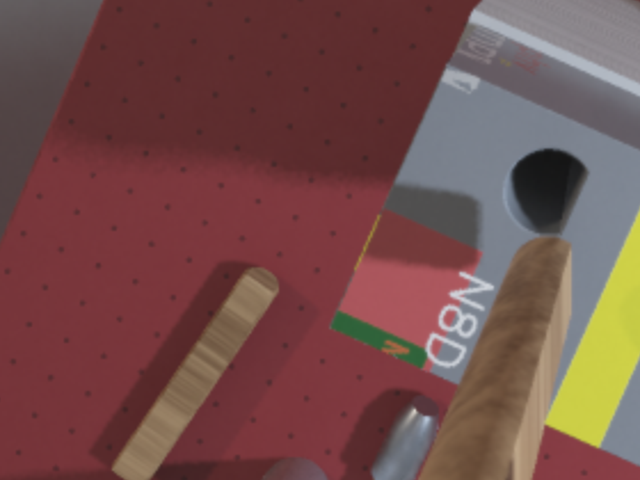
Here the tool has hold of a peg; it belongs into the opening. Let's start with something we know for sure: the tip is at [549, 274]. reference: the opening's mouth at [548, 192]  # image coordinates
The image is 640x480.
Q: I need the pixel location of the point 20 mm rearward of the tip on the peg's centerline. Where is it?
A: [528, 339]

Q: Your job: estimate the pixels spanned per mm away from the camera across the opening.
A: 5.9

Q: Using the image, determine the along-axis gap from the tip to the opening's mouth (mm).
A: 10.2

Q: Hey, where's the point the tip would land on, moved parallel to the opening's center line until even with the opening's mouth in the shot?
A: [554, 246]

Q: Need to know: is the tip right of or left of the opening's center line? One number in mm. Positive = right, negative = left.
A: 2.6

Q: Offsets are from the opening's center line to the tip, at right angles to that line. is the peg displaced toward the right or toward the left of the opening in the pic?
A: toward the right

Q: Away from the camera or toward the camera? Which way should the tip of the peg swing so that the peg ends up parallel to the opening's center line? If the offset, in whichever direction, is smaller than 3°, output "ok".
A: ok

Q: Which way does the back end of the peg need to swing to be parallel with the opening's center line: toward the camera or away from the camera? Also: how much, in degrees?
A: 1° away

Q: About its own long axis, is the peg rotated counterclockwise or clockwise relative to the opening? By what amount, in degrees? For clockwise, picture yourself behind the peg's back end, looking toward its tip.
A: 24° counterclockwise

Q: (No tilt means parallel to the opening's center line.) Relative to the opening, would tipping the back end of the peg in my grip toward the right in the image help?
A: Yes

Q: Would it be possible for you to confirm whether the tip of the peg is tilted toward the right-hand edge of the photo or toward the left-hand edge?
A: It is tilted toward the right-hand edge.

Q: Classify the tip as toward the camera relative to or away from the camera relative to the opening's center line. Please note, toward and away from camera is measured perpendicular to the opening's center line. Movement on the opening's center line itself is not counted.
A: Away

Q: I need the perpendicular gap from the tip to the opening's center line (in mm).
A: 9.2
